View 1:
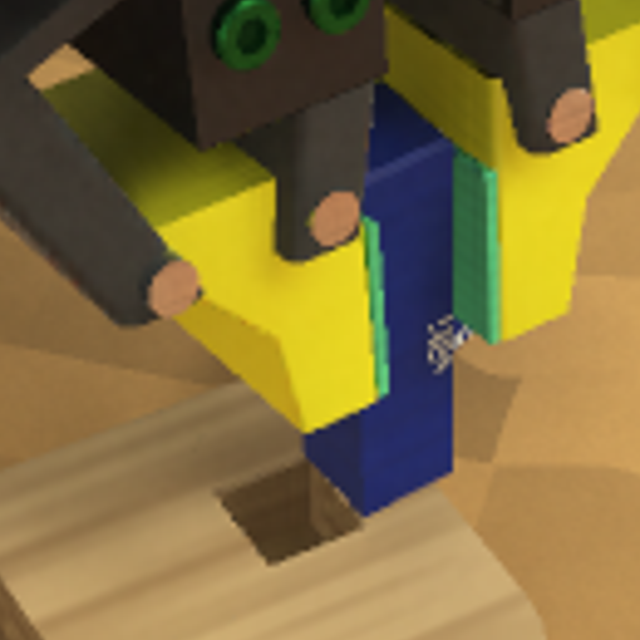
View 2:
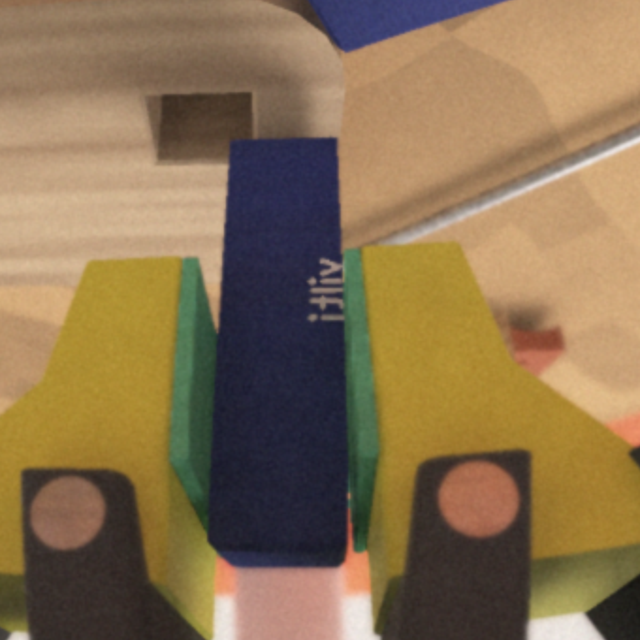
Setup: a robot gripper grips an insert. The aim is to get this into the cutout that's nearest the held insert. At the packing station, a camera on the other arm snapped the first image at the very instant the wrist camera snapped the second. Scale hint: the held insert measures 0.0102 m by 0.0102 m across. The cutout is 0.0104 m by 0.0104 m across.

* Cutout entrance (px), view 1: [289, 508]
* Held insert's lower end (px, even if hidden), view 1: [378, 468]
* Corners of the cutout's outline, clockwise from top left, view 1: [216, 492], [309, 455], [363, 524], [269, 563]
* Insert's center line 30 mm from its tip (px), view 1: [370, 211]
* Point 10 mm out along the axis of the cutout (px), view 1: [289, 431]
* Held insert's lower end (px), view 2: [286, 167]
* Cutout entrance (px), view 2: [201, 131]
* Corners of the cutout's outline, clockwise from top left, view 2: [143, 98], [252, 95], [254, 161], [156, 163]
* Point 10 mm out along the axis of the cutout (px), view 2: [198, 213]
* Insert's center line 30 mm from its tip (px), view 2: [283, 460]
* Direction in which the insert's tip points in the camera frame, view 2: [0.01, -0.84, 0.54]
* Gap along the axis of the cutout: 3 mm
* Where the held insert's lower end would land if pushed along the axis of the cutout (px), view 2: [285, 142]
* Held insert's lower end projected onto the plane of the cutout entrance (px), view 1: [377, 491]
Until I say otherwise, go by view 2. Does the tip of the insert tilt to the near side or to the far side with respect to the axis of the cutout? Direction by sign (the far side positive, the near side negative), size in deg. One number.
1
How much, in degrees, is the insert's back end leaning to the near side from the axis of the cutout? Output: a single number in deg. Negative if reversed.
1
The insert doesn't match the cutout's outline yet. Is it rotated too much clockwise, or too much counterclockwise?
It's rotated too much counterclockwise.
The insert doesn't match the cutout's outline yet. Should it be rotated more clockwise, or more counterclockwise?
It should be rotated more clockwise.
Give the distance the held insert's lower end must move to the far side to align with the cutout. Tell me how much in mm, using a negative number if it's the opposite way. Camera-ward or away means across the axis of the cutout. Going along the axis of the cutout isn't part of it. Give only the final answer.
-2
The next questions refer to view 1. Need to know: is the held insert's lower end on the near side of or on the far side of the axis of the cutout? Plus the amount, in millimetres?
Far side, 3 mm
